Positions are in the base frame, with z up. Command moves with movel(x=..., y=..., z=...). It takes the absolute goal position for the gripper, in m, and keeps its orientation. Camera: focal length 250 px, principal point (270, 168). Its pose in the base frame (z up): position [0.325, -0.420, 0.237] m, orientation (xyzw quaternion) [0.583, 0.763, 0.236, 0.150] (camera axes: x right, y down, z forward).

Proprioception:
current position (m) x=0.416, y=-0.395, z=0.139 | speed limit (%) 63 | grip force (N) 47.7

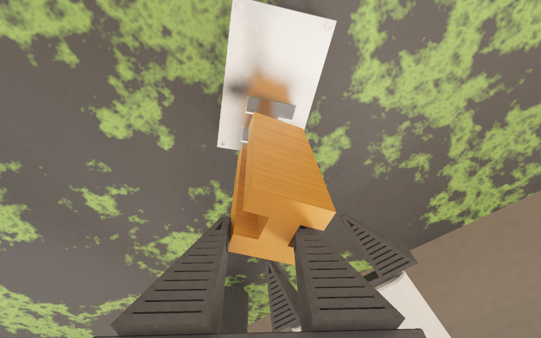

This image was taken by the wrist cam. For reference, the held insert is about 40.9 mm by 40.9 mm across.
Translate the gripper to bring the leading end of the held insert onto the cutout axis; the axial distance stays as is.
movel(x=0.412, y=-0.397, z=0.139)
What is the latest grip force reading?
47.7 N
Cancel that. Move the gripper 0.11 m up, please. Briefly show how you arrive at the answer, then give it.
Now at x=0.416, y=-0.395, z=0.139
Move by x=0.000, y=0.000, z=0.110
x: 0.416 + 0.000 = 0.416
y: -0.395 + 0.000 = -0.395
z: 0.139 + 0.110 = 0.249
So: movel(x=0.416, y=-0.395, z=0.249)
